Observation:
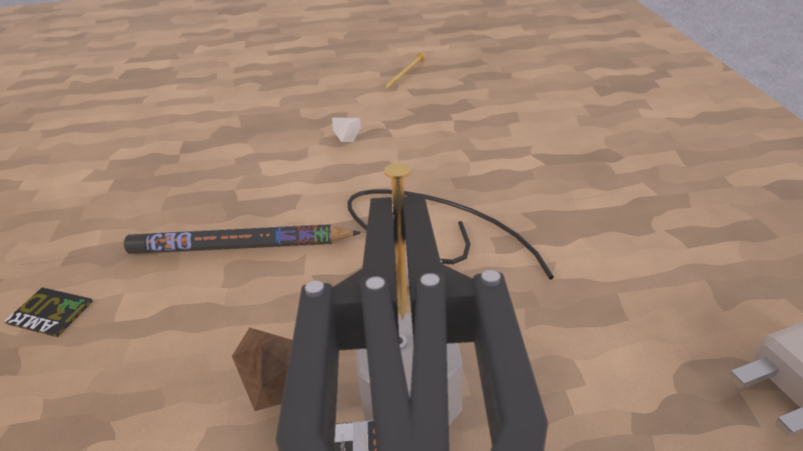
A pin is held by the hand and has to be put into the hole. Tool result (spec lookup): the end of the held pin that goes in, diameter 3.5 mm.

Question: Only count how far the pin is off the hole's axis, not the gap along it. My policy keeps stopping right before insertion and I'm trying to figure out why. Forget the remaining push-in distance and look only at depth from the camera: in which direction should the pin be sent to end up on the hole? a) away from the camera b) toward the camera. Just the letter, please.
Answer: b

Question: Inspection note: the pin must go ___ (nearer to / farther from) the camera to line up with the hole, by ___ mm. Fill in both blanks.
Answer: Nearer to, 0.8 mm

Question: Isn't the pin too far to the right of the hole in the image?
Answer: Yes

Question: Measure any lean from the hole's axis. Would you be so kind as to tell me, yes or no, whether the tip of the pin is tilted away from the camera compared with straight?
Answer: No

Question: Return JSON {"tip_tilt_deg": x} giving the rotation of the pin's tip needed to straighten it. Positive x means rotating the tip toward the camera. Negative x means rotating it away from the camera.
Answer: {"tip_tilt_deg": -3}

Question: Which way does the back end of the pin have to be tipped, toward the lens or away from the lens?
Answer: Toward the lens

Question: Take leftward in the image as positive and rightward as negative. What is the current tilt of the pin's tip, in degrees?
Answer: 2°
